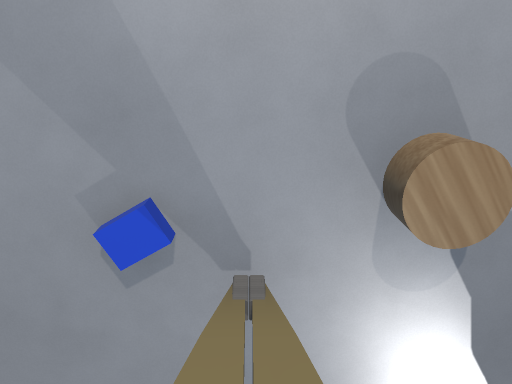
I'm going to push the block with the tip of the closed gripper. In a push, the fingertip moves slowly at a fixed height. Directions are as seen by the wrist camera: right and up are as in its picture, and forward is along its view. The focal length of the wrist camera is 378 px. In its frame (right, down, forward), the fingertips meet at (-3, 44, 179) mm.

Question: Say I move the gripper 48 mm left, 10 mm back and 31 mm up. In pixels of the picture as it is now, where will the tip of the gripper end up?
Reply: (140, 221)

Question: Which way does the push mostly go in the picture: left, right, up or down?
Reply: left

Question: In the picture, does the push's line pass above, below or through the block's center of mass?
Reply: Above it

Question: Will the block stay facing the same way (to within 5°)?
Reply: No.

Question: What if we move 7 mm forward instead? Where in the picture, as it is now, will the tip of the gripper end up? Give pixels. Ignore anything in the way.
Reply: (249, 281)

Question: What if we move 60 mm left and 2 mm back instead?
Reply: (121, 285)
